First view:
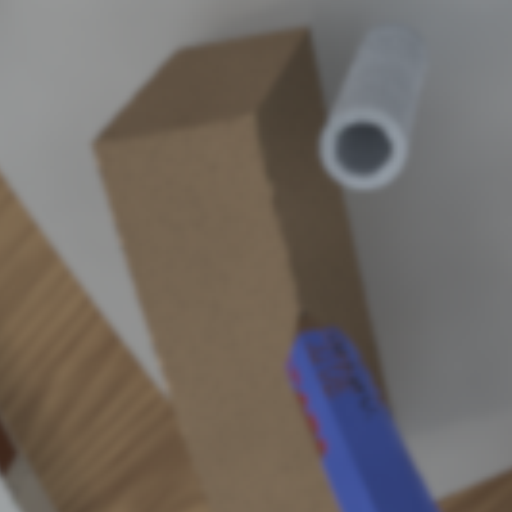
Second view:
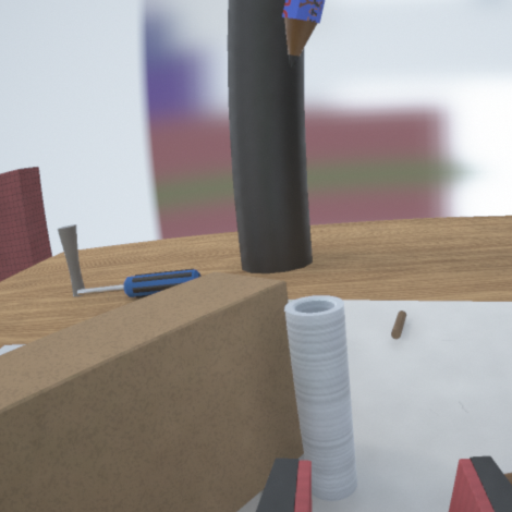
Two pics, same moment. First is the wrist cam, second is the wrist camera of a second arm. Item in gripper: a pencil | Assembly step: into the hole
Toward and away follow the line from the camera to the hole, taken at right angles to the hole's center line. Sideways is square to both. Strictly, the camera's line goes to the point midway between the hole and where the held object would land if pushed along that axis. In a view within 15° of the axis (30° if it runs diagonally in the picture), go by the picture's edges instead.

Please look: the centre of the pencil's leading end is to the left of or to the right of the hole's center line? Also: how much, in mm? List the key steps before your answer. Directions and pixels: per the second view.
Leading end at (291, 66), hole at (314, 305)
Gap along the axis ≈ 65.3 mm
Pushed straight in, it lands at (309, 304)
Its miss has a component of 4.9 px to the left
Scale that way ≈ 3.56 px/mm
Offset = 4.9 / 3.56 = 1.4 mm
Answer: Left, 1.4 mm

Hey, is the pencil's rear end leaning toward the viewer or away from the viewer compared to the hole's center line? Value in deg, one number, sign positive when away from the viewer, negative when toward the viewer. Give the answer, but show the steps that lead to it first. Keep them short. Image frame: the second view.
If it were straight, the pencil would be seen about 101° from end-on
It's seen about 86° from end-on
Its rear end leans 101 - 86 = 15° toward the viewer, so its leading end points away from the viewer
Answer: -15
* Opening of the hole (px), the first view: (363, 149)
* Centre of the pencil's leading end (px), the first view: (302, 314)
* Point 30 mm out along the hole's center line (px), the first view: (343, 212)
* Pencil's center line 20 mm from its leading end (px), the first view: (333, 386)
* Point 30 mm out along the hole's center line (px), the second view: (305, 197)
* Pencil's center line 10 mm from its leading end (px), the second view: (299, 30)
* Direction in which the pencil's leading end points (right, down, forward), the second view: [-0.22, 0.83, 0.51]
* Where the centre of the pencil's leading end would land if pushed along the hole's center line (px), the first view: (354, 150)

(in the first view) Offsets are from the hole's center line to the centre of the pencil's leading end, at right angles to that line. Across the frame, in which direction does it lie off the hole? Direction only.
left

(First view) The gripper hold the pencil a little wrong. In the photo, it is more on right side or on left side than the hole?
Left side

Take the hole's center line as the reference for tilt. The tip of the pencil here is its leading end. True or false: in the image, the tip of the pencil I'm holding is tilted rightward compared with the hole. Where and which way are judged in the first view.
False

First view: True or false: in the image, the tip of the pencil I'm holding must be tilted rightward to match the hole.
True
